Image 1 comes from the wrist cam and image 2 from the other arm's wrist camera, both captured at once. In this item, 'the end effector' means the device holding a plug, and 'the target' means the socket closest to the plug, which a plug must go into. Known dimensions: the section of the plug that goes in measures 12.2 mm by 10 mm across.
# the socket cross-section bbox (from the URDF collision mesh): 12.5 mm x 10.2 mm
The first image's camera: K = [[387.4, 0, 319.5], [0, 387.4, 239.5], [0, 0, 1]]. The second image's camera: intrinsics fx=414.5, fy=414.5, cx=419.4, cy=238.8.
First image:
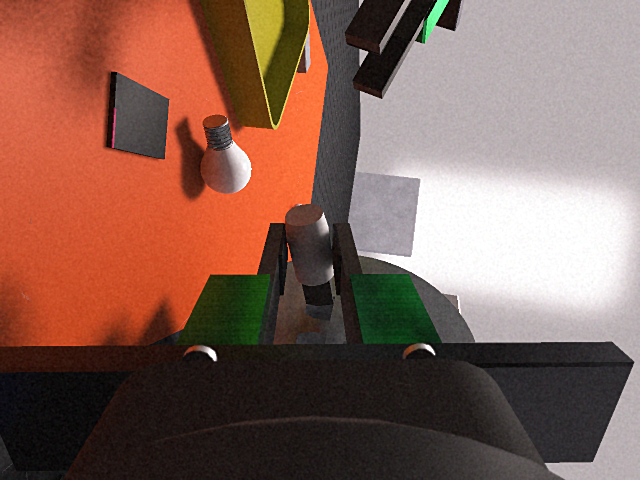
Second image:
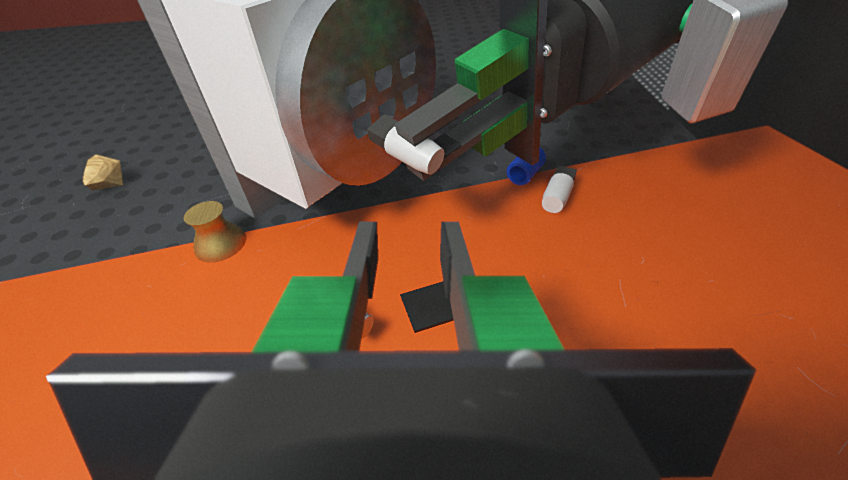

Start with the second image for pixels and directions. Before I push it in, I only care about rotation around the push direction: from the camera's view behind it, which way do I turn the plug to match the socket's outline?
Clockwise

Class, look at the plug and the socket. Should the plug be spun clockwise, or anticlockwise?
clockwise

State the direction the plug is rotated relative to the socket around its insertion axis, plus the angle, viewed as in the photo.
counterclockwise, 12°

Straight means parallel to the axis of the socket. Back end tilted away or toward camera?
away

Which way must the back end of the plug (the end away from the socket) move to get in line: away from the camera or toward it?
Toward it

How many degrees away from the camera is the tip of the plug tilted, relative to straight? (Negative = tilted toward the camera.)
-5°

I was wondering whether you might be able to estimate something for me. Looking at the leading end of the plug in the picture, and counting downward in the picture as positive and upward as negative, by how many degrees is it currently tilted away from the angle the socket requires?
-8°

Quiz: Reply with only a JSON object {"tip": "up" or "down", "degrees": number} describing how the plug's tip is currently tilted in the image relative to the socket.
{"tip": "up", "degrees": 8}

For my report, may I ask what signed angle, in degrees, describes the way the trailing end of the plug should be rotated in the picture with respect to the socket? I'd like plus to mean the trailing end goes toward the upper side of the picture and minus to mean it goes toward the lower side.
+8°

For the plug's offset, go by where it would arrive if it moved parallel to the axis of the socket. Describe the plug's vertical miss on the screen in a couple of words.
Too far up

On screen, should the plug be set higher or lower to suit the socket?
lower

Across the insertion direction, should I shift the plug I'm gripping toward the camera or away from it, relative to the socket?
I should shift it toward the camera.
